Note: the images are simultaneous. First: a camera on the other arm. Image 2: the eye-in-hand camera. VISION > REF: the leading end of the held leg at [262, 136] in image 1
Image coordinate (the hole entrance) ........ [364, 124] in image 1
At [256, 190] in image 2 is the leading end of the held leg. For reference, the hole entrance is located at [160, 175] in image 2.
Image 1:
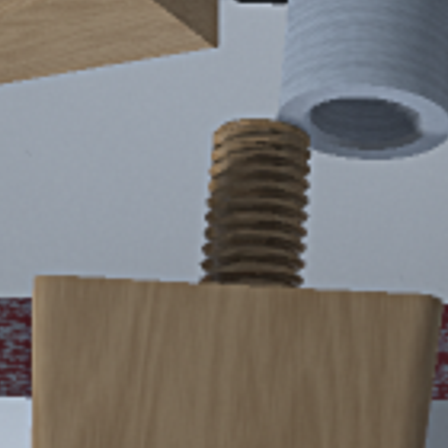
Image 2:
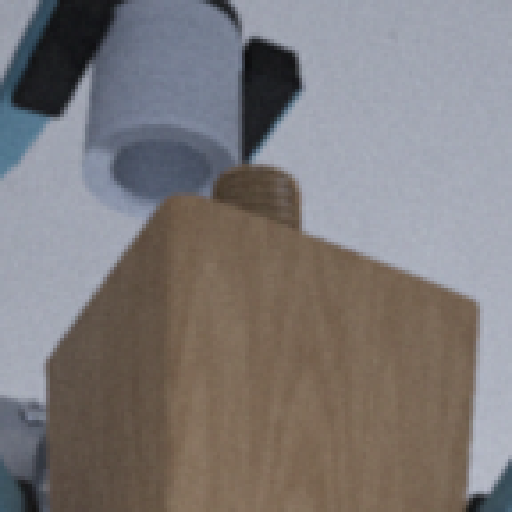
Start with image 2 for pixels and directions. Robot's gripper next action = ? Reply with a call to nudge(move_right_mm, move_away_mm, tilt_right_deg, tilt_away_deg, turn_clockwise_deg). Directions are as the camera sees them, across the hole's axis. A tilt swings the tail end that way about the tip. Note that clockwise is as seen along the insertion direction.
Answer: nudge(-10.3, -1.5, 0, 2, 0)
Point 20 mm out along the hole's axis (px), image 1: [352, 328]
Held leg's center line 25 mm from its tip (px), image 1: [243, 389]
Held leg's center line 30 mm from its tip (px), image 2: [252, 423]
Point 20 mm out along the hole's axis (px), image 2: [151, 326]
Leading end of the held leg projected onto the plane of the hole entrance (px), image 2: [256, 187]
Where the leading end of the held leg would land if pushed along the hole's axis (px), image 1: [262, 132]
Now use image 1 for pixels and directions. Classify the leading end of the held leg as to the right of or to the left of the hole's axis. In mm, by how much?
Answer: Left, 9.8 mm
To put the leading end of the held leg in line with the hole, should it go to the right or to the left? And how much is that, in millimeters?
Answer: Right, 9.8 mm
